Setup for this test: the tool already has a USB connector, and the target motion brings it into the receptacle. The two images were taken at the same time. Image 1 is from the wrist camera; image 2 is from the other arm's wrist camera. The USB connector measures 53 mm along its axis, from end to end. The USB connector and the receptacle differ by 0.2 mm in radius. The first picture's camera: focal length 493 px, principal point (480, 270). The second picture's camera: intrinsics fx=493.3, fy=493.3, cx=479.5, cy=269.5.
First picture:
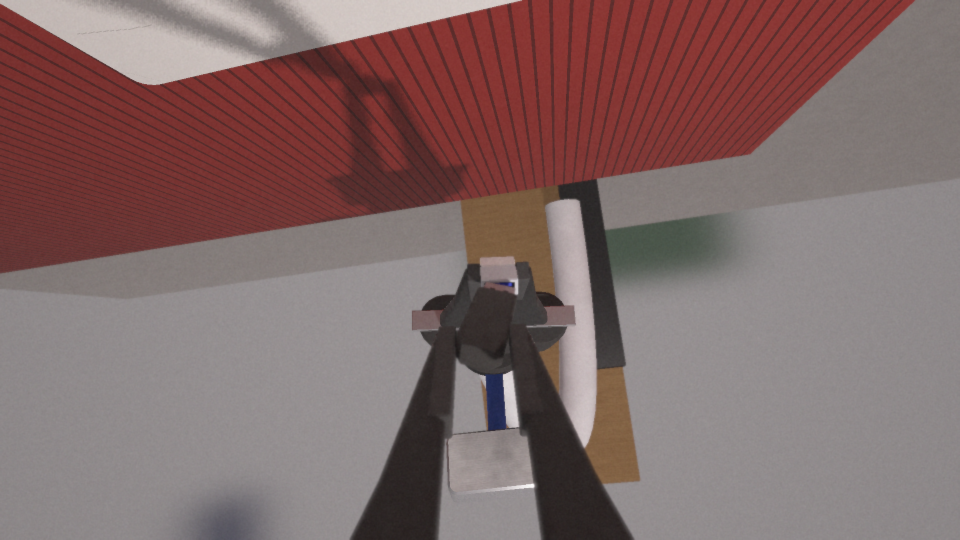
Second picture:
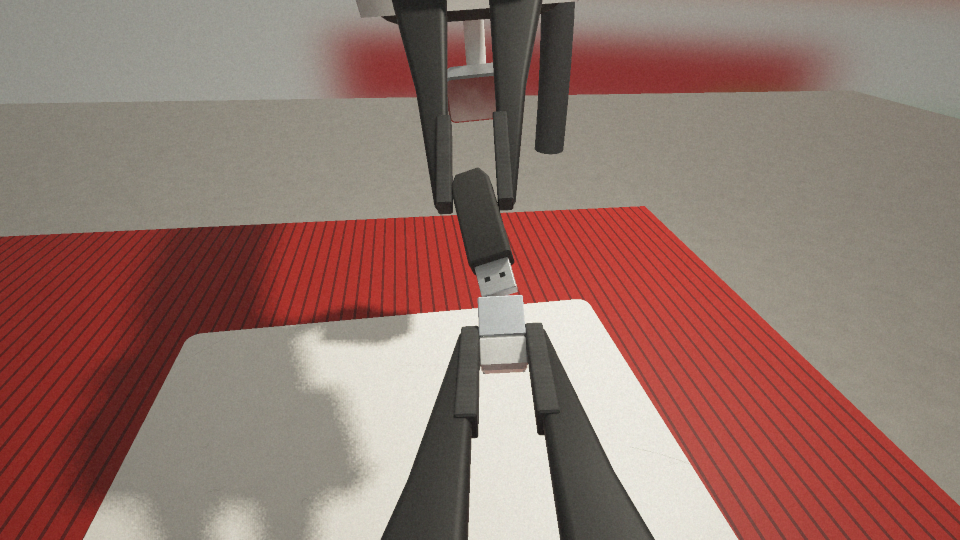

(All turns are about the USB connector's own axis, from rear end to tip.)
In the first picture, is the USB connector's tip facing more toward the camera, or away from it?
away
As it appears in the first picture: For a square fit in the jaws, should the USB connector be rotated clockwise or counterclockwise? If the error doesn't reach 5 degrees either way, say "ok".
counterclockwise
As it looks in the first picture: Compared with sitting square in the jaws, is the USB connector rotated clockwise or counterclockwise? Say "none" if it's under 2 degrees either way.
clockwise
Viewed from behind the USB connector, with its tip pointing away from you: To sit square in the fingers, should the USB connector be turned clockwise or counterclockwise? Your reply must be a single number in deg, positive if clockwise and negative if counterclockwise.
-11
